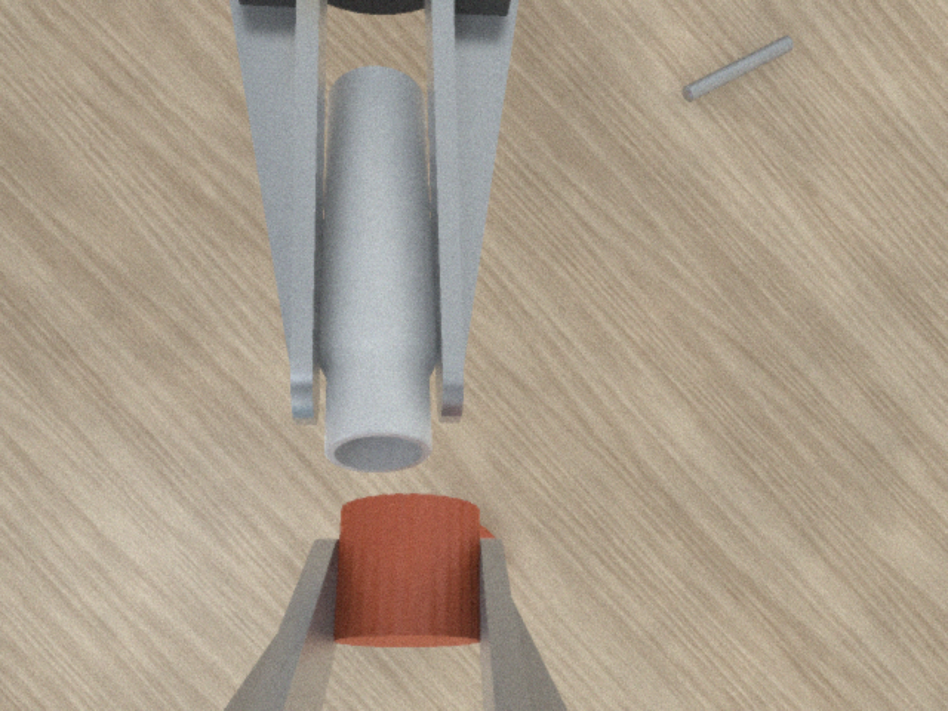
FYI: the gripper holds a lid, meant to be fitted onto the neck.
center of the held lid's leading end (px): (410, 510)
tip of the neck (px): (378, 453)
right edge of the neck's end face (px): (432, 452)
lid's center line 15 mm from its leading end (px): (408, 595)
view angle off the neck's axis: 67°
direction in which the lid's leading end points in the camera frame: [-0.01, -0.91, 0.40]
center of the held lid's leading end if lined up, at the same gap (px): (378, 504)
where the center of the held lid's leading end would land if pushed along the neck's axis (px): (409, 461)

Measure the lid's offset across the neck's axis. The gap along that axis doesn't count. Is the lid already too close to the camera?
No

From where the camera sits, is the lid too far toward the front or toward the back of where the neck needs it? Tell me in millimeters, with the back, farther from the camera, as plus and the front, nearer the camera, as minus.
+4.0 mm

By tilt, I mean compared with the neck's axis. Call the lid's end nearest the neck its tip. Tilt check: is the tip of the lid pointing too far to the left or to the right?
right

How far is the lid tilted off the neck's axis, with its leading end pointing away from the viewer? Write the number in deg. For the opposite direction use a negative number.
-6

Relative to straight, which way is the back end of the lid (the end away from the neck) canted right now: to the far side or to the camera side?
Far side
